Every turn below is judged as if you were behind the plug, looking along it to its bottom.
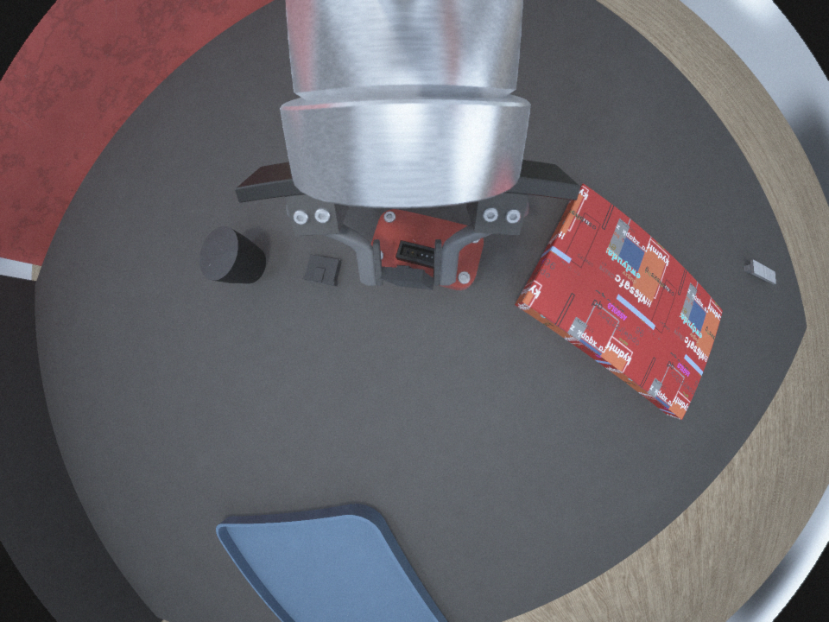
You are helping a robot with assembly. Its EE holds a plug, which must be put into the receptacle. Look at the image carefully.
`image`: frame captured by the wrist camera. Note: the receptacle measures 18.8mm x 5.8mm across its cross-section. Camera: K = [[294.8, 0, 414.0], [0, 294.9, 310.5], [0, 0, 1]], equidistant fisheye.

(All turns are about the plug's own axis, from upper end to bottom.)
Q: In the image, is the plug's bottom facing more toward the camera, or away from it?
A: Away

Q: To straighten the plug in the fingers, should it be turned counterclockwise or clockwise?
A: Counterclockwise
